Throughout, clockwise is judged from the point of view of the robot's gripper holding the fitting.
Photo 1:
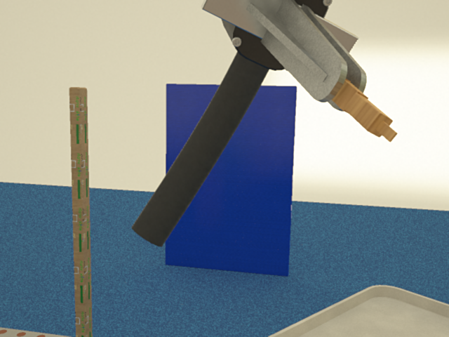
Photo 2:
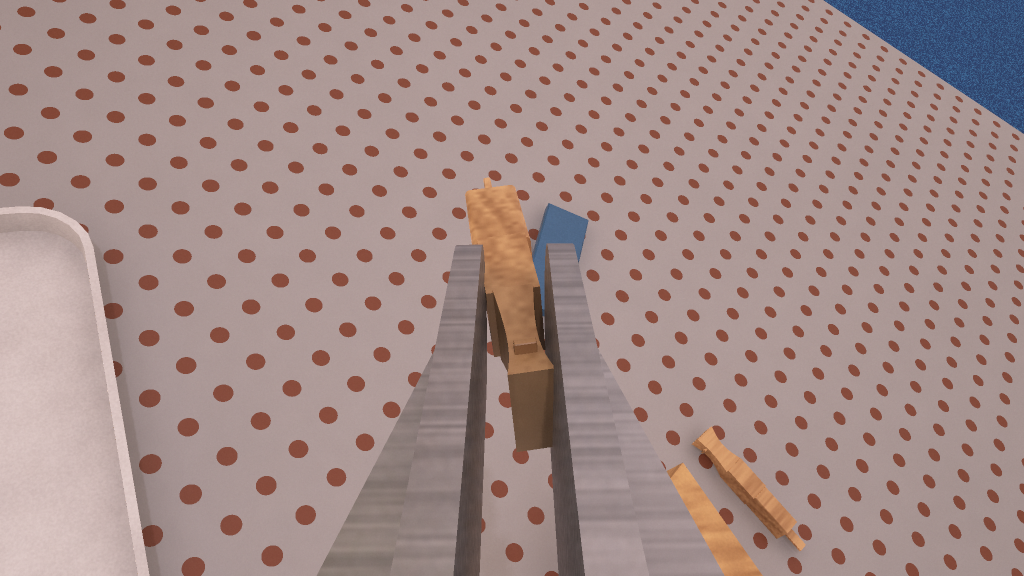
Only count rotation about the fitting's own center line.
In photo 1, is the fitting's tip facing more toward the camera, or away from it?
Toward
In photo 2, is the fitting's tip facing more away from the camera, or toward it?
Away
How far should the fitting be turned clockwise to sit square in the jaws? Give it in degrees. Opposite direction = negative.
5
